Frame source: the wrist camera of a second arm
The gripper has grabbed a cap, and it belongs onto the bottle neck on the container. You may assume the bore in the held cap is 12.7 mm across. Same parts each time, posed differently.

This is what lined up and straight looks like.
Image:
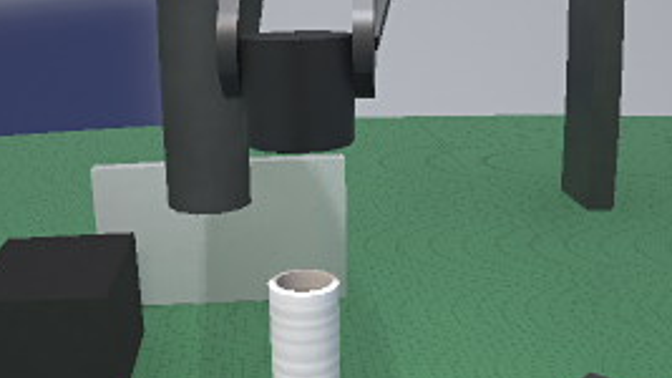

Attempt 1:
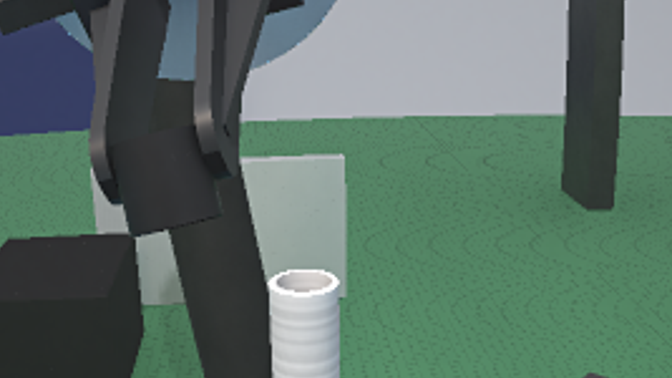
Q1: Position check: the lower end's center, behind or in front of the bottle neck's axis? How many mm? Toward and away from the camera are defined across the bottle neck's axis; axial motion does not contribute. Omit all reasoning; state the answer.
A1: 16.1 mm behind
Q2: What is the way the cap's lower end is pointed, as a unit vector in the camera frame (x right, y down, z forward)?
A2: [0.23, 0.97, 0.11]

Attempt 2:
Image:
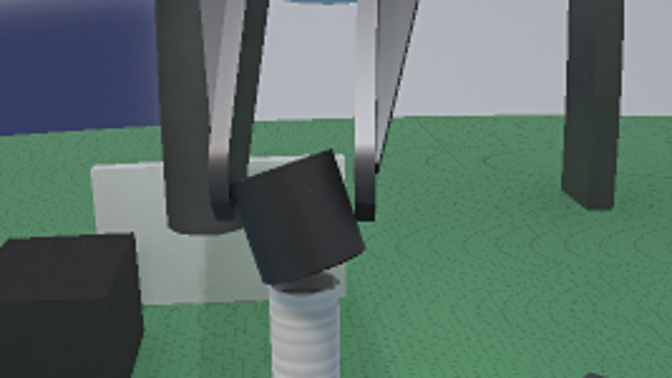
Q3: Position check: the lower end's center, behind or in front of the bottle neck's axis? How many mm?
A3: 3.4 mm in front
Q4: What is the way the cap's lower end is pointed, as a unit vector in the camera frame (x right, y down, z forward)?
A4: [0.33, 0.94, 0.14]

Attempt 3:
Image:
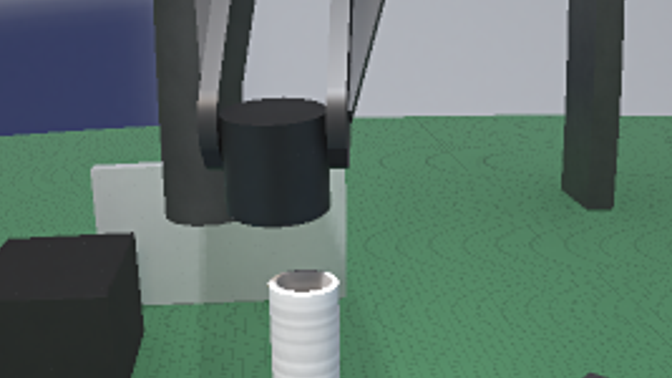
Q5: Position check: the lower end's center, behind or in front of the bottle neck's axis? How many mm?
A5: 5.2 mm behind
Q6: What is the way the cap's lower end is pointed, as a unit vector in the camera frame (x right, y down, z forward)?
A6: [0.05, 0.90, 0.43]

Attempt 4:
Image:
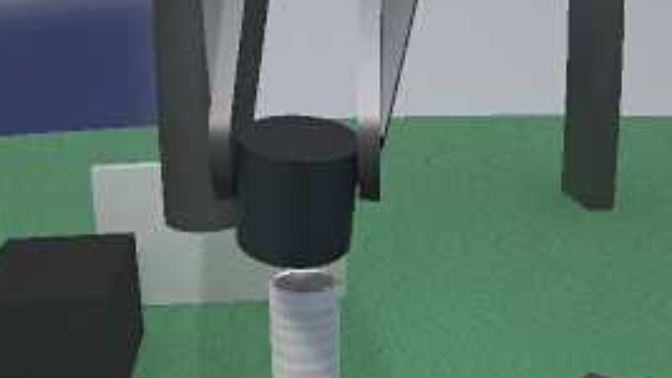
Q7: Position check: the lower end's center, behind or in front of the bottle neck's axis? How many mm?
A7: 8.7 mm in front
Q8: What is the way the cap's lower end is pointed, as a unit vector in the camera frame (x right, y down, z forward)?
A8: [-0.06, 0.85, 0.52]

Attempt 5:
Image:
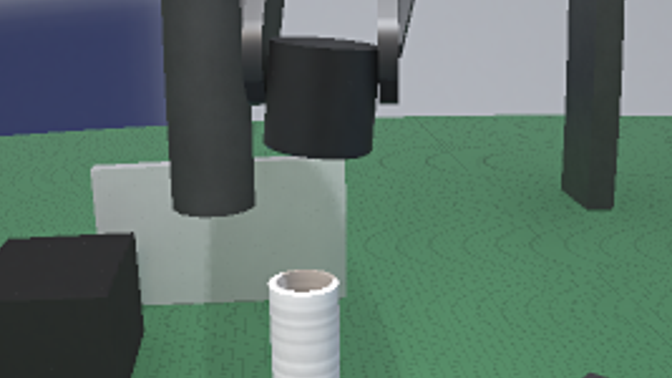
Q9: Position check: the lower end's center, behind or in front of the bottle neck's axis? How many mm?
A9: 2.1 mm behind
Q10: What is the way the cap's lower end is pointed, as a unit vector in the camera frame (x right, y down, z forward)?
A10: [-0.07, 0.93, 0.36]

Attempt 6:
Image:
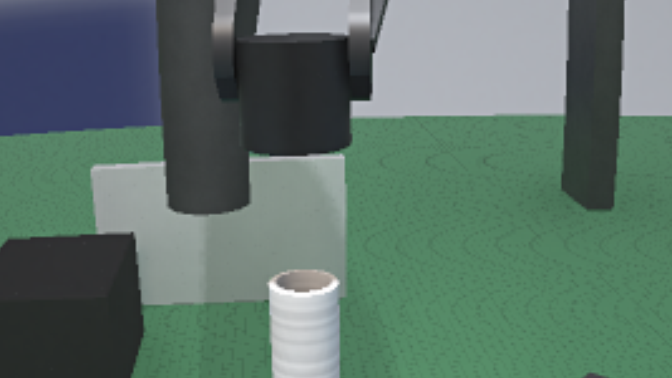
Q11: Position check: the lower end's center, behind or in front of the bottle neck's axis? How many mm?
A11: 0.3 mm in front
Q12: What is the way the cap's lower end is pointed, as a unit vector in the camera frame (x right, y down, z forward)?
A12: [0.03, 0.94, 0.35]
